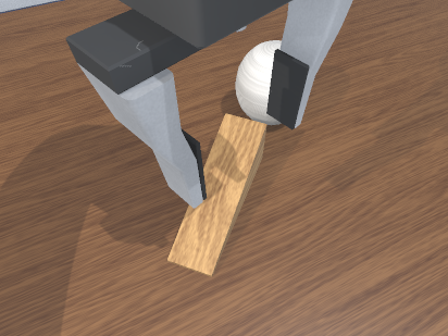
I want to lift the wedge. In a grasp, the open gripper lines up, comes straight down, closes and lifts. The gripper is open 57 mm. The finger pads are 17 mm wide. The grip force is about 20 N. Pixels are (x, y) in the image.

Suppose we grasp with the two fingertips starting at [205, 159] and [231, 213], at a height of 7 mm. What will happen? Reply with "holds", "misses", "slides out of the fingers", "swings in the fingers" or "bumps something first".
bumps something first
